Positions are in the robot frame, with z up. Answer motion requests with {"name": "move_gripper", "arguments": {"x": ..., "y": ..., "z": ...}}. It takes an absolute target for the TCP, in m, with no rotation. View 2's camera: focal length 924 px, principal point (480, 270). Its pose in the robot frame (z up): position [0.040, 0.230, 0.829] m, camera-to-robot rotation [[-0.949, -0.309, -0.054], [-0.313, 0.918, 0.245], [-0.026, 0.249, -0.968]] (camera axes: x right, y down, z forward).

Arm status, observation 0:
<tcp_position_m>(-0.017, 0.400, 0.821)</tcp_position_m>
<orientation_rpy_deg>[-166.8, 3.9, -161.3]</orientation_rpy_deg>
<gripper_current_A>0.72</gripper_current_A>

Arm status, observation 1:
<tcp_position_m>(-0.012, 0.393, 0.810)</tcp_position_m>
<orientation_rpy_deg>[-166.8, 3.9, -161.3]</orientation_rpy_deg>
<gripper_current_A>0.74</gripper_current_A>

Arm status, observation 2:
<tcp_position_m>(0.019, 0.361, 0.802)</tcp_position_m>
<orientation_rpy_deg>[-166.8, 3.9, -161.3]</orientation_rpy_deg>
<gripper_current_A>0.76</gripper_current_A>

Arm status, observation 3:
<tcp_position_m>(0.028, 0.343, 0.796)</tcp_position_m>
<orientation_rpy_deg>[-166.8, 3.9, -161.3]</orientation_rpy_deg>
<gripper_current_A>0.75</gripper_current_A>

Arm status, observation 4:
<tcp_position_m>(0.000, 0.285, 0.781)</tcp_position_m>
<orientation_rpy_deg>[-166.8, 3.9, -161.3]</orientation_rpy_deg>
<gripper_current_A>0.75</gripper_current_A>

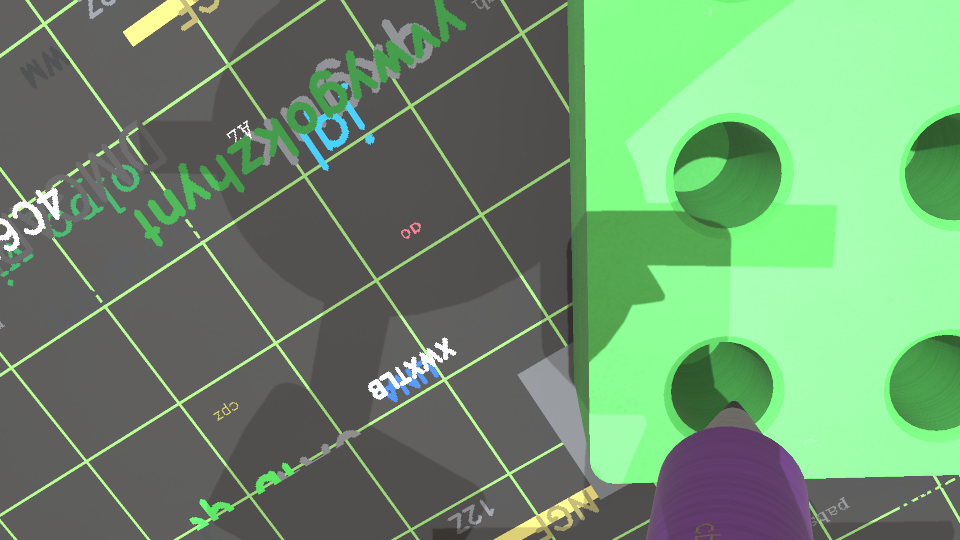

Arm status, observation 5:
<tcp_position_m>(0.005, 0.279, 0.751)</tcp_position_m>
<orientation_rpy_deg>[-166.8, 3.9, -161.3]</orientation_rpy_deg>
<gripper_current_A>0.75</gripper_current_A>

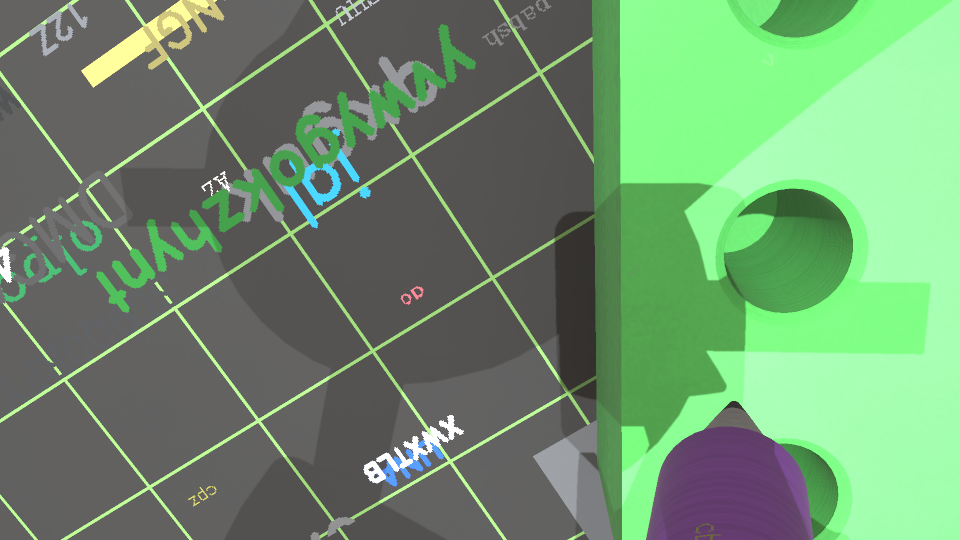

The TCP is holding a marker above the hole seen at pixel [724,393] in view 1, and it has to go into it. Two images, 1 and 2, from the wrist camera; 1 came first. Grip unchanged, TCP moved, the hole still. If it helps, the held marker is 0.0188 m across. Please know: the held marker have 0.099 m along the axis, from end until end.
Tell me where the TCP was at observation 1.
(-0.012, 0.393, 0.810)

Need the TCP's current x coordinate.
0.005

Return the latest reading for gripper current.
0.75 A

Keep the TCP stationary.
{"name": "move_gripper", "arguments": {"x": 0.005, "y": 0.279, "z": 0.751}}
